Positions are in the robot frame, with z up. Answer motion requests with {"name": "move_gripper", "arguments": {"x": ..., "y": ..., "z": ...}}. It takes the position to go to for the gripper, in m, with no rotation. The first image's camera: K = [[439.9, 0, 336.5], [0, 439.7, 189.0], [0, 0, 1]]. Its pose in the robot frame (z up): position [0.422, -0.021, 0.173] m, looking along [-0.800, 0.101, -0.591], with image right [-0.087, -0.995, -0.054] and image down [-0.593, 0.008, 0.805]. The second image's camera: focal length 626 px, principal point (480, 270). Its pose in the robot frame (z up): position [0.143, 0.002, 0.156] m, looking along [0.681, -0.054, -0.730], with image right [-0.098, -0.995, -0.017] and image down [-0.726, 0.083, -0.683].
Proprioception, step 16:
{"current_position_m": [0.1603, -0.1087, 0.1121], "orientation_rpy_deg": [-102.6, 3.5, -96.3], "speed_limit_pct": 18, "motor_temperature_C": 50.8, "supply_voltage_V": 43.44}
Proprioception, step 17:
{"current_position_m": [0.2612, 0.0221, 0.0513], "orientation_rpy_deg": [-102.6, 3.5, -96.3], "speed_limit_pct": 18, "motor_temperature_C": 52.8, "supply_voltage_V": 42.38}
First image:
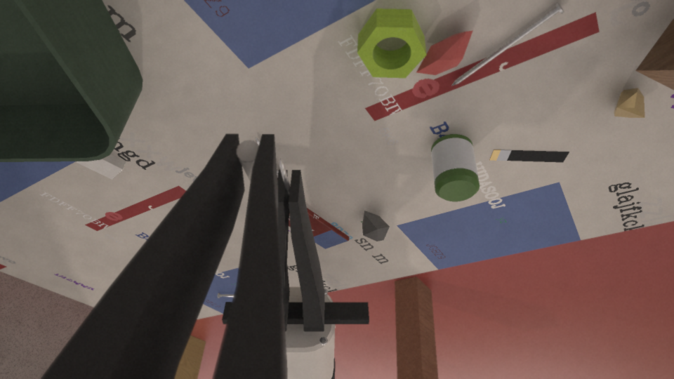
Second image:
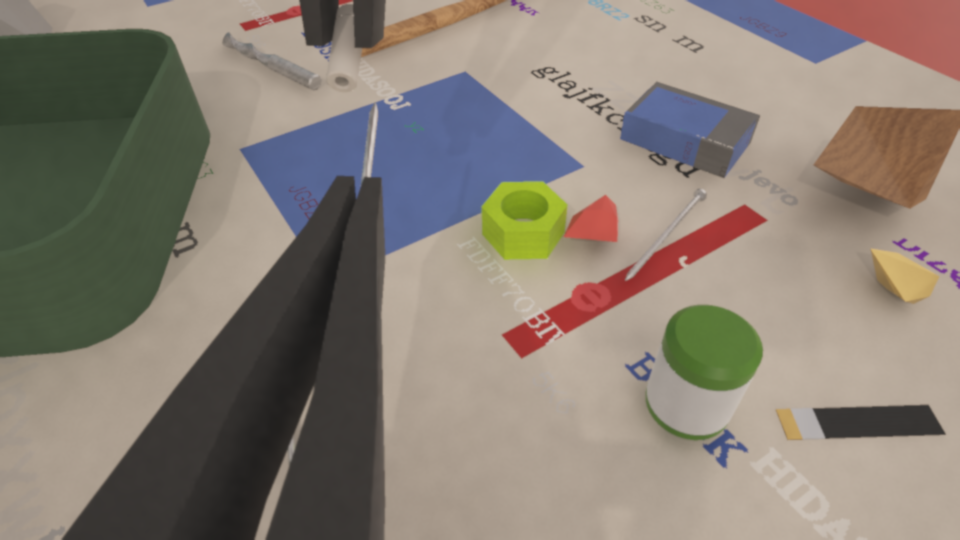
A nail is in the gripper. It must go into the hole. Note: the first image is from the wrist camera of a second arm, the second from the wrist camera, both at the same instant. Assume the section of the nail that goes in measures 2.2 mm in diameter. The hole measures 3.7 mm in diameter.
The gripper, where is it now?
[0.2612, 0.0221, 0.0513]

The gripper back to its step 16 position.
{"name": "move_gripper", "arguments": {"x": 0.1603, "y": -0.1087, "z": 0.1121}}

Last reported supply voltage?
42.38 V
